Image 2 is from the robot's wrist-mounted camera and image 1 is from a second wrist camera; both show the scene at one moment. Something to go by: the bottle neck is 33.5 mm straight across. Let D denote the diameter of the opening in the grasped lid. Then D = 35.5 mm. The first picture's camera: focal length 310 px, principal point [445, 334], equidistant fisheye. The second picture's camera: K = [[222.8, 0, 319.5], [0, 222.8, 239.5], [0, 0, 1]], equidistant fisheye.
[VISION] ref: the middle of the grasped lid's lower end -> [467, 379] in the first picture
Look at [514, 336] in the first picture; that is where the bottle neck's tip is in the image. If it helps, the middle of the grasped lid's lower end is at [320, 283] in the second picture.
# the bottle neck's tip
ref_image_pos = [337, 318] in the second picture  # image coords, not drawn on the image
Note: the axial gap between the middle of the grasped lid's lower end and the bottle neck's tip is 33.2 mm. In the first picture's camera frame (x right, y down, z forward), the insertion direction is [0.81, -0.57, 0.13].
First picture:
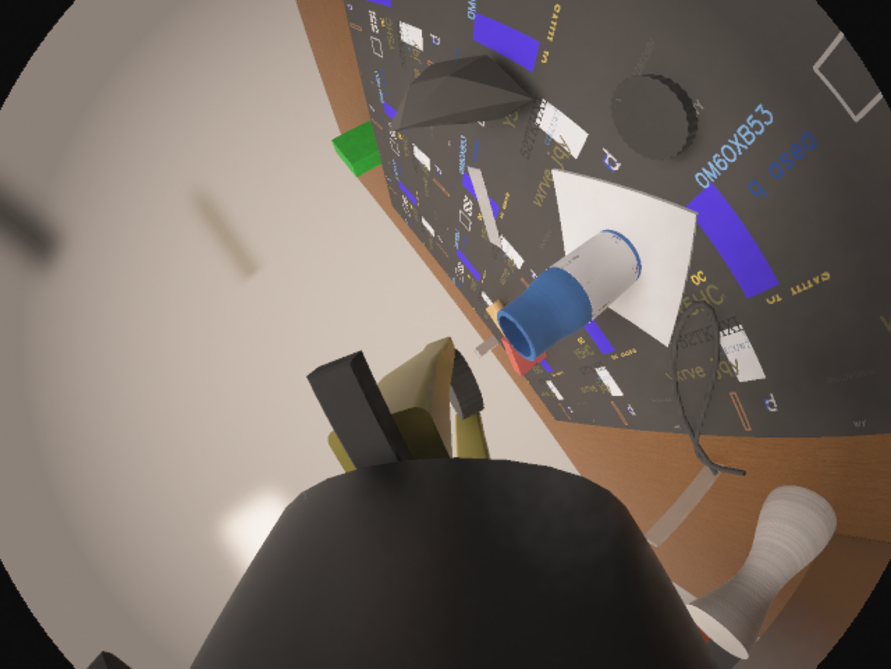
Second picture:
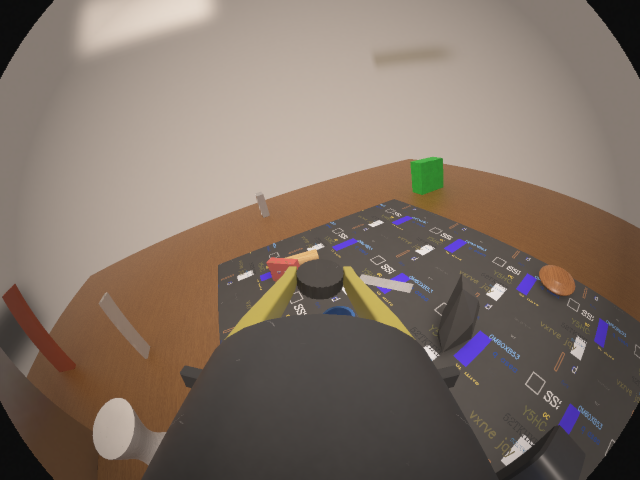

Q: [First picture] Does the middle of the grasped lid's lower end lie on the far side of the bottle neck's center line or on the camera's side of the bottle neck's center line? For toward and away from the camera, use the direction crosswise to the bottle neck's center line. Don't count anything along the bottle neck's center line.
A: Far side
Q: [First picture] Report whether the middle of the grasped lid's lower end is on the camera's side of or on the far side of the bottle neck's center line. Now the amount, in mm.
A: Far side, 15.7 mm
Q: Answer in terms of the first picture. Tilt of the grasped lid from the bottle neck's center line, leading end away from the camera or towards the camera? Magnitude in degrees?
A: Away, 5°
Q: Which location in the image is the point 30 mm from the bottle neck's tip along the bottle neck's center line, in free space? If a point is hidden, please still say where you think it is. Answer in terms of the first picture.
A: [471, 368]
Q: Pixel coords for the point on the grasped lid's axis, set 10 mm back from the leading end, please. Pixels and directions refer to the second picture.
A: [320, 274]
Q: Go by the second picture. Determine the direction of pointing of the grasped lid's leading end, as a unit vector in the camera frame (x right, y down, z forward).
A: [0.00, 0.88, 0.48]
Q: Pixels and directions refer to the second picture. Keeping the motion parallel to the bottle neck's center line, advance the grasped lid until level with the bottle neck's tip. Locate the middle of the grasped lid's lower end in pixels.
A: [327, 309]
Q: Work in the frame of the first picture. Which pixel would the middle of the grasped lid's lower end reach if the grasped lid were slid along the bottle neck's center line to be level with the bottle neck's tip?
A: [512, 346]
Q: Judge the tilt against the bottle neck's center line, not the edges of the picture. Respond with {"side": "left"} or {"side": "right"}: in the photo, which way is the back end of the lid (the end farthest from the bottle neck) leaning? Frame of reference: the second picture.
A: {"side": "right"}
